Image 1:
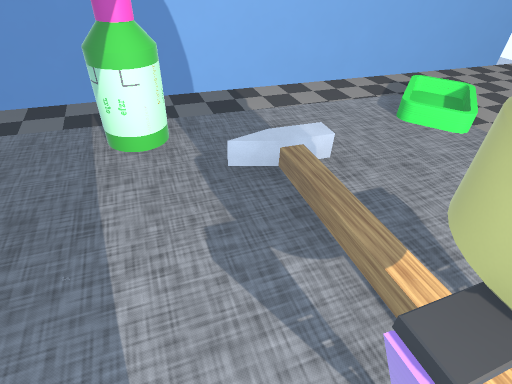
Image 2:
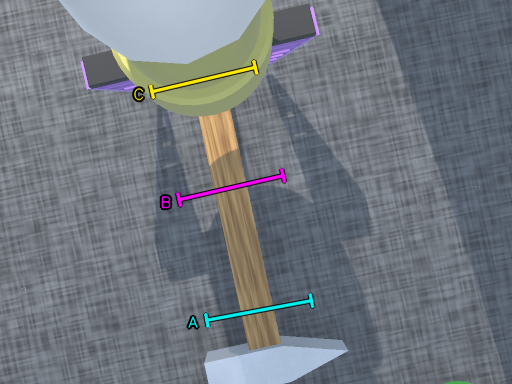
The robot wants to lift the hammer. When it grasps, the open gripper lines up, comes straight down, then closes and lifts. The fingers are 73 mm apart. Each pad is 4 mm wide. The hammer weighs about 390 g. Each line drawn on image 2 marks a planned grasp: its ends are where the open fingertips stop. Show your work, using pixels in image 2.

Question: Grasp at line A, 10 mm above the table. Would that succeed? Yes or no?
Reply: Open fingertips: (206, 320) and (311, 300)
Way in: clear.
The fingers overlap it by 8 mm from their tips.
Width at the pads: 21 mm
Once gripped, the pads press on it head-on.
Weight: about 390 g
Center of mass: (260, 342), 21 mm horizontally from the middle of where it's gripped
The pads can hold that.
Answer: Yes
